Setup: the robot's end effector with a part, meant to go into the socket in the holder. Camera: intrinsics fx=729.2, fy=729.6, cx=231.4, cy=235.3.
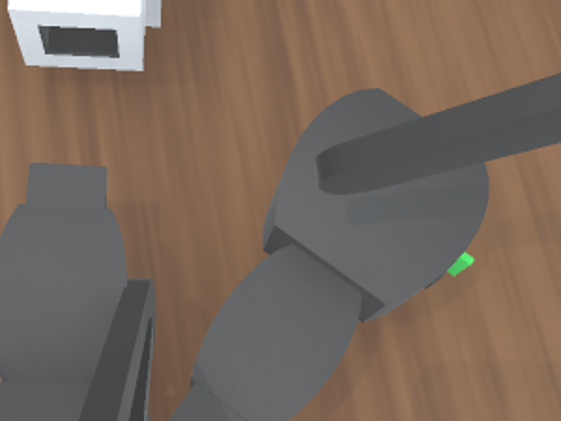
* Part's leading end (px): [69, 173]
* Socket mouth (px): [80, 42]
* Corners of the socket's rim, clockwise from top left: [40, 26], [114, 30], [117, 56], [47, 53]
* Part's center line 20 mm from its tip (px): [61, 296]
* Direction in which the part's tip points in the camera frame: [-0.01, -0.95, 0.31]
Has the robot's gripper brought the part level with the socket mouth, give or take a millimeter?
No
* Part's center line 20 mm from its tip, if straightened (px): [60, 296]
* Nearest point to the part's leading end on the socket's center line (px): [70, 173]
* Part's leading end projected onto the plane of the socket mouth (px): [79, 42]
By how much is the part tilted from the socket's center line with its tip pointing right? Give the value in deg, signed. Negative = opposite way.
0
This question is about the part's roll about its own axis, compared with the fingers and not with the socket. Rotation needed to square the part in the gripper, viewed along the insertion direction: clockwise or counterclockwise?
Counterclockwise
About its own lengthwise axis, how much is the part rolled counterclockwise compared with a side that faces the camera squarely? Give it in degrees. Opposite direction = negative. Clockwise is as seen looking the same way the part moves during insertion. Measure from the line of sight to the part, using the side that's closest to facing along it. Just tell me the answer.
+4
